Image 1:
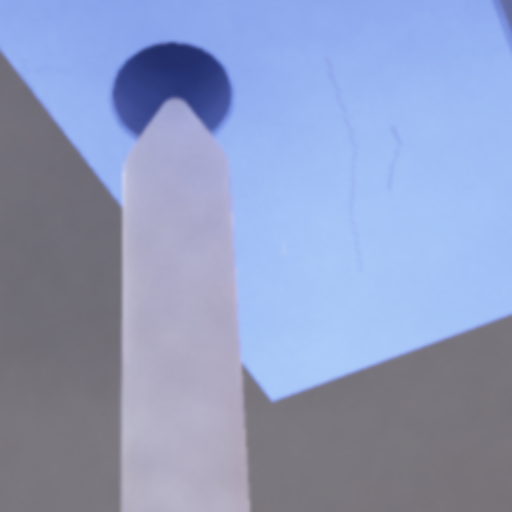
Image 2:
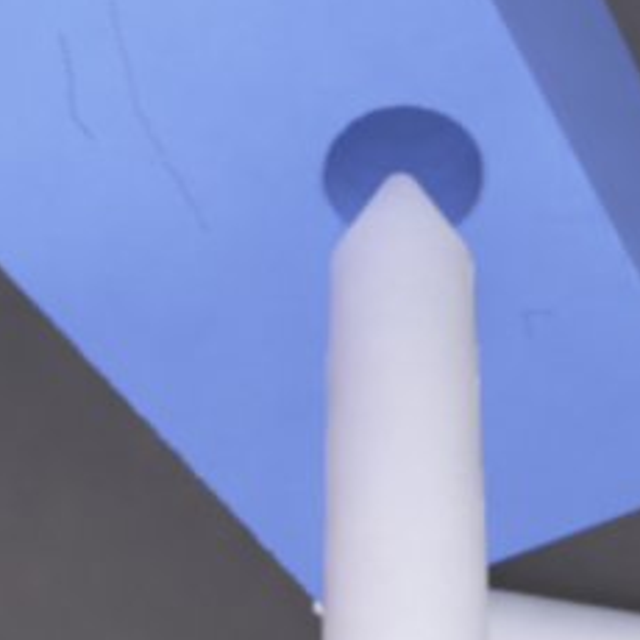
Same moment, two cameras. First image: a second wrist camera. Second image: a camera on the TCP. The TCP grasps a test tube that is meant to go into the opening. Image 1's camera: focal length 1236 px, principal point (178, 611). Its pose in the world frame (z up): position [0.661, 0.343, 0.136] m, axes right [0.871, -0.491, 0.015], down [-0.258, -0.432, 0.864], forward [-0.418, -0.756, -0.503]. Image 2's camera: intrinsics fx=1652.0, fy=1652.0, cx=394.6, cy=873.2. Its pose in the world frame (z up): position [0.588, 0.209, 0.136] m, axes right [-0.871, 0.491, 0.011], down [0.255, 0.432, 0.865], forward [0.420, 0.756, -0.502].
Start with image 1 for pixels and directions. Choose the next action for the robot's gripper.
It's lined up and straight, so guide it straight in.
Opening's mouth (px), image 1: (172, 98)
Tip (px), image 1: (175, 109)
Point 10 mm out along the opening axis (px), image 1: (173, 170)
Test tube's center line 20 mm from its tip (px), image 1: (179, 262)
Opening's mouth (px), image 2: (403, 181)
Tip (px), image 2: (400, 188)
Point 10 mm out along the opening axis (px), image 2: (405, 278)
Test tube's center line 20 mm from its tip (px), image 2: (402, 395)
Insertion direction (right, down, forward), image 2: [-0.01, -0.87, 0.50]
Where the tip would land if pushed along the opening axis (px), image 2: (399, 177)
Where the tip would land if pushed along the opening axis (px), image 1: (174, 101)

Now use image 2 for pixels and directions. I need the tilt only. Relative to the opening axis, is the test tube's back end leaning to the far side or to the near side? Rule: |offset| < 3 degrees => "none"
none

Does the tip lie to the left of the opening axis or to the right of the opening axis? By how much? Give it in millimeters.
0.2 mm left
